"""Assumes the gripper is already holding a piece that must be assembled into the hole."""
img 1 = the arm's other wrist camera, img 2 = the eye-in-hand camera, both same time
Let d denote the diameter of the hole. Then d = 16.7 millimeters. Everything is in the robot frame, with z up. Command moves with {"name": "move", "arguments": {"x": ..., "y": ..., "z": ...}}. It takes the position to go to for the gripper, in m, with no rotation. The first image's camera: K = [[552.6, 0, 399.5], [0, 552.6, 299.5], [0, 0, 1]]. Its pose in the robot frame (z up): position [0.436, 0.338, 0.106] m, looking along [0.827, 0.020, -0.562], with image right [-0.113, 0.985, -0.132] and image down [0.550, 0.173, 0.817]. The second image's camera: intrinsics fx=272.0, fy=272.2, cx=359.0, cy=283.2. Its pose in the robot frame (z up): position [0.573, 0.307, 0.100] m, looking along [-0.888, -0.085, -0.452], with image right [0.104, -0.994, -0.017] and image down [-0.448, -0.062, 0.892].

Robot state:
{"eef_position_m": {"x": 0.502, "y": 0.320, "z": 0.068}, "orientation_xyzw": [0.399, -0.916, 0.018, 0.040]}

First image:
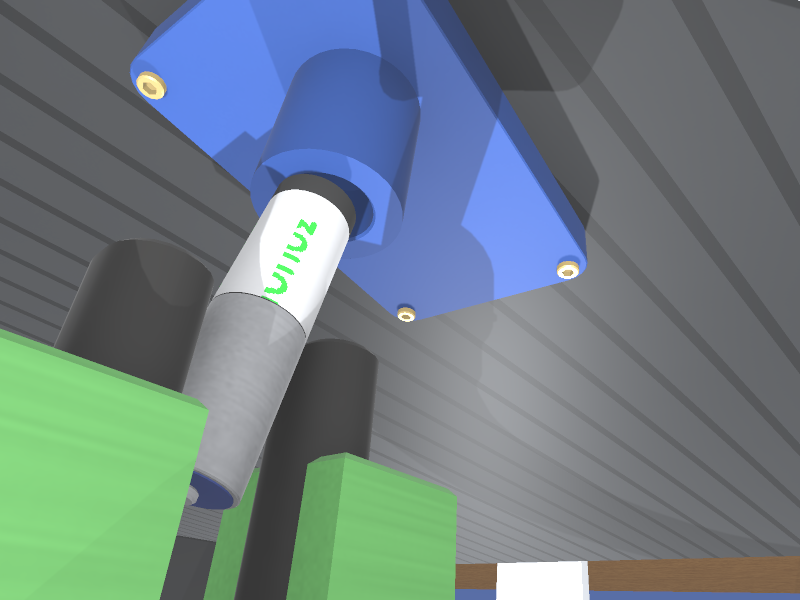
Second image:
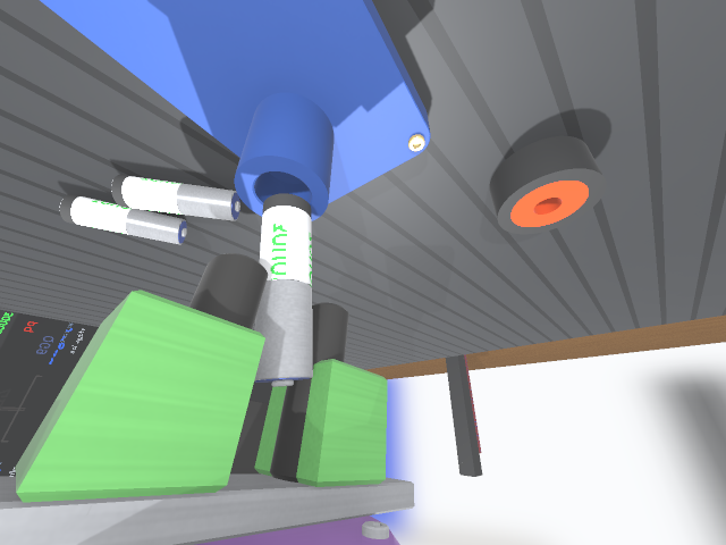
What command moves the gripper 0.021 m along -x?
{"name": "move", "arguments": {"x": 0.481, "y": 0.320, "z": 0.068}}
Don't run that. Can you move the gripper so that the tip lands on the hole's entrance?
{"name": "move", "arguments": {"x": 0.505, "y": 0.321, "z": 0.066}}
